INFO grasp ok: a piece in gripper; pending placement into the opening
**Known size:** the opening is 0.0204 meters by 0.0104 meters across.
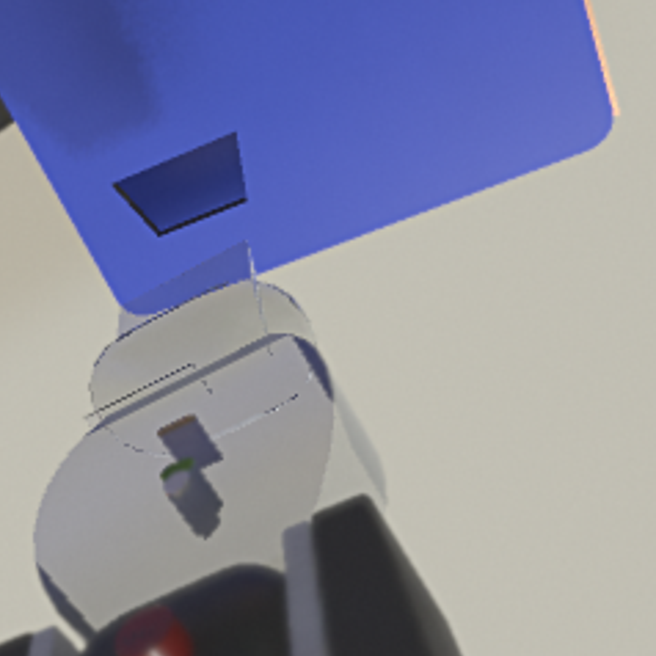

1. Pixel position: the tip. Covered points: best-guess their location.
(199, 299)

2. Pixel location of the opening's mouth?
(187, 189)

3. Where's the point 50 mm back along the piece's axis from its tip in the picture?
(208, 549)

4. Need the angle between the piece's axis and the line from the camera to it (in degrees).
26°

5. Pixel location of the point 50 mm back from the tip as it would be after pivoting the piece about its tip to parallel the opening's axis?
(147, 563)

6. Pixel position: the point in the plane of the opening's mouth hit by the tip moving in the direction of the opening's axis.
(216, 218)

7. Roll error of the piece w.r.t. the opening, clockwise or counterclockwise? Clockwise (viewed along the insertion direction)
Counterclockwise

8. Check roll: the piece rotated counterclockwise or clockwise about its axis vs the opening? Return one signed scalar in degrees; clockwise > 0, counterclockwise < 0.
-4

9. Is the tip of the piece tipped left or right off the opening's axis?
Left

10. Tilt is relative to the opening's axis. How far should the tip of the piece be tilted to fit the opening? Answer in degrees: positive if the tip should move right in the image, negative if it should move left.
+6°

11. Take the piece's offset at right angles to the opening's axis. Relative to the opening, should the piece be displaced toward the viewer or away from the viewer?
Toward the viewer

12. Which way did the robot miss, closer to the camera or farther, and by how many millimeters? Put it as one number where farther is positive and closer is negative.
+3.5 mm

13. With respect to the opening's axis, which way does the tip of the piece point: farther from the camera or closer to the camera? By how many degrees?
Farther, 3°

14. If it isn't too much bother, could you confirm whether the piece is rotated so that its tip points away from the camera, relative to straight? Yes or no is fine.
Yes

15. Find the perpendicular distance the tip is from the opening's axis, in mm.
6.2 mm
